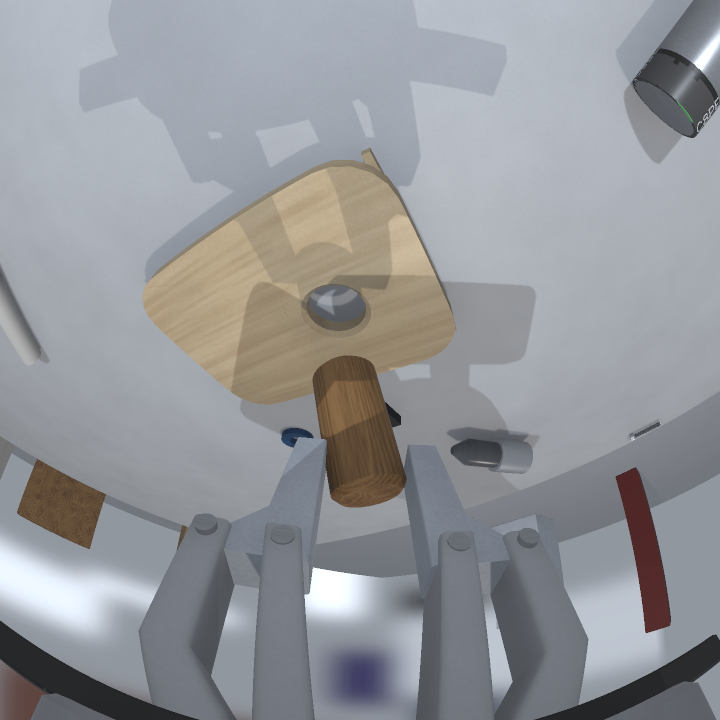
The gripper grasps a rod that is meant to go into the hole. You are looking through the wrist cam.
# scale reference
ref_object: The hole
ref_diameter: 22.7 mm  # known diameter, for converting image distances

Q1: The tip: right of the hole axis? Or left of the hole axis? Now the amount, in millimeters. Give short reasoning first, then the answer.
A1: Tip at [343, 372], hole at [335, 312]
Gap along the axis ≈ 24.0 mm
Pushed straight in, it lands at [347, 324]
Its miss has a component of 13.3 px right
Scale that way ≈ 2.63 px/mm
Offset = 13.3 / 2.63 = 5.1 mm
Final answer: 5.1 mm right
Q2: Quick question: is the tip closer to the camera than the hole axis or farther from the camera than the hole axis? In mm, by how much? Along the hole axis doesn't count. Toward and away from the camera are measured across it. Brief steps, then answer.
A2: Tip at [343, 372], hole at [335, 312]
Gap along the axis ≈ 24.0 mm
Pushed straight in, it lands at [347, 324]
Its miss has a component of 10.8 px farther from the camera
Scale that way ≈ 1.96 px/mm
Offset = 10.8 / 1.96 = 5.5 mm
Final answer: 5.5 mm farther
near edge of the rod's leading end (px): [345, 355]
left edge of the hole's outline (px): [305, 309]
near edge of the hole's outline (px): [338, 288]
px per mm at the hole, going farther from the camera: 2.0
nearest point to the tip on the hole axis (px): [329, 360]
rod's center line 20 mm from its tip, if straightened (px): [338, 423]
